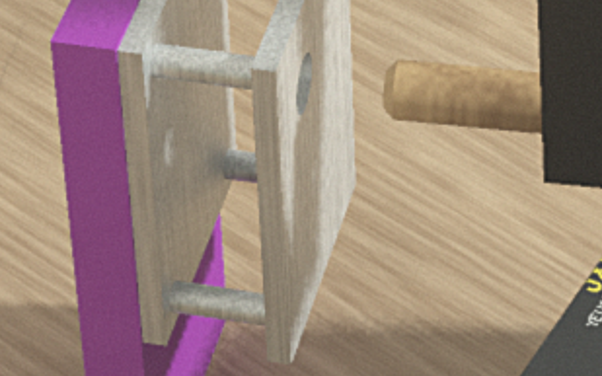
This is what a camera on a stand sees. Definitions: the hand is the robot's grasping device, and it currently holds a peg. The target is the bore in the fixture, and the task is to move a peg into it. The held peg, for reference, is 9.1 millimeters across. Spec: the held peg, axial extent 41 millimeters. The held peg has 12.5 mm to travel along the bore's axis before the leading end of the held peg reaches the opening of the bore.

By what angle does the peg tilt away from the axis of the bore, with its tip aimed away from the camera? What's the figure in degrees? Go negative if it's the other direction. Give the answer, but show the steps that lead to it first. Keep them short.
If it were straight, the peg would be seen about 79° from end-on
It's seen about 85° from end-on
Its tail end leans 85 - 79 = 6° away from the camera, so its tip points towards the camera
So: -6

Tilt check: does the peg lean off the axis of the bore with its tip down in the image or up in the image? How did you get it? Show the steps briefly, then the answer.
Tip at x=385, y=88
20 mm back along its center line: x=519, y=101
If it were straight, that would be at x=517, y=106
The difference has a component of 5.0 px up in the image
At about 6.77 px/mm, that's 5.0 / 6.77 = 0.7 mm
Its tail end leans asin(0.7 / 20) = 2° that way, so its tip points down in the image
So: down

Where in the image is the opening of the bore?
x=304, y=83

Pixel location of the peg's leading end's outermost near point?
x=383, y=88

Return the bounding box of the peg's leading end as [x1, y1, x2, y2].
[382, 68, 387, 108]

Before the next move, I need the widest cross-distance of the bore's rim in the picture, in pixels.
64 px

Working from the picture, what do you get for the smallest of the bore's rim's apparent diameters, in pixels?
13 px

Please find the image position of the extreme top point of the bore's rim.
x=308, y=52

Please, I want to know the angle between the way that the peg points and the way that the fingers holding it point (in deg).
90 degrees

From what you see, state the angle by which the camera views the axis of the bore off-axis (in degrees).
78 degrees

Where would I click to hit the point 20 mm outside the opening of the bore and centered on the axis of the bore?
x=434, y=101

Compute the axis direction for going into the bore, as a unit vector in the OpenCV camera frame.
[-0.96, -0.12, 0.24]

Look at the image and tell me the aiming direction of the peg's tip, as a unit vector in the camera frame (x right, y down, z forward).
[-0.99, -0.09, 0.15]

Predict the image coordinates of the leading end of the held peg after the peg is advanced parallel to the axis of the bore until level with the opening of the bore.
x=303, y=77
